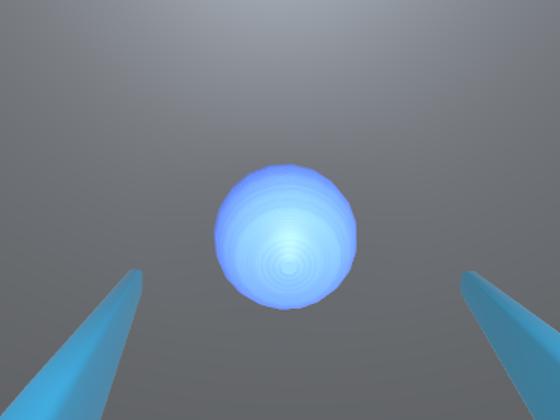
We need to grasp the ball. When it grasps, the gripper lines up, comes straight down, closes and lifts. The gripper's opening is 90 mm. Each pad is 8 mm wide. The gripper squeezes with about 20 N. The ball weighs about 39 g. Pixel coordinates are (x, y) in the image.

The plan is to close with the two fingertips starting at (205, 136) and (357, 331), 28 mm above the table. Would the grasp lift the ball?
Yes
